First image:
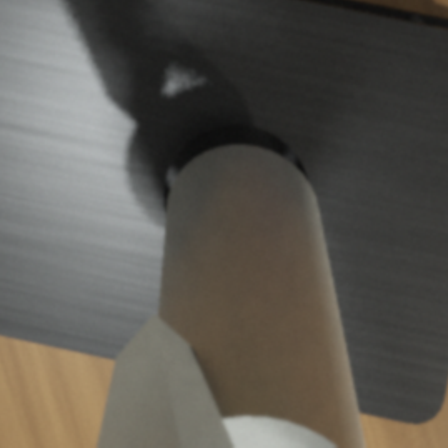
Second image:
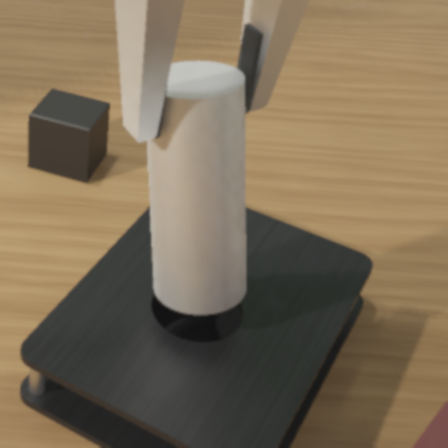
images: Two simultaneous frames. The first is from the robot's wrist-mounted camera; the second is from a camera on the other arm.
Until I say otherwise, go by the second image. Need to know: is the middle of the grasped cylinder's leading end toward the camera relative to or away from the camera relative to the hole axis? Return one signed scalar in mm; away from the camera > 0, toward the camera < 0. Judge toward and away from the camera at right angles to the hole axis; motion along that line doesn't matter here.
0.2
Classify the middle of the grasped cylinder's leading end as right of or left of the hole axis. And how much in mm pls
0.0 mm
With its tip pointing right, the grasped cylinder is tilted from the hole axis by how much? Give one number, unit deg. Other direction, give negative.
7.8
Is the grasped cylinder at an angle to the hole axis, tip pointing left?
No
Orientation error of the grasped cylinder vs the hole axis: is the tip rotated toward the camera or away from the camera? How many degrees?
Toward, 7.2°
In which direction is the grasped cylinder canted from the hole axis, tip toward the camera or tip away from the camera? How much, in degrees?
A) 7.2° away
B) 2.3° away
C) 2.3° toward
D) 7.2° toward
D
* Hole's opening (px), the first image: (237, 197)
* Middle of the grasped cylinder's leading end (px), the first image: (242, 215)
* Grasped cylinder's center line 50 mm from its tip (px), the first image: (252, 400)
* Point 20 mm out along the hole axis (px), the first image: (251, 238)
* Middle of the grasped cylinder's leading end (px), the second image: (199, 286)
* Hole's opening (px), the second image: (196, 307)
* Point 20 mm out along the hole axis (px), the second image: (203, 260)
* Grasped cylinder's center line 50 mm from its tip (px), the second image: (196, 143)
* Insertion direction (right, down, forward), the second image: [-0.05, 0.87, 0.49]
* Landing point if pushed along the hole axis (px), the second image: (196, 307)
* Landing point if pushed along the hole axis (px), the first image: (236, 198)
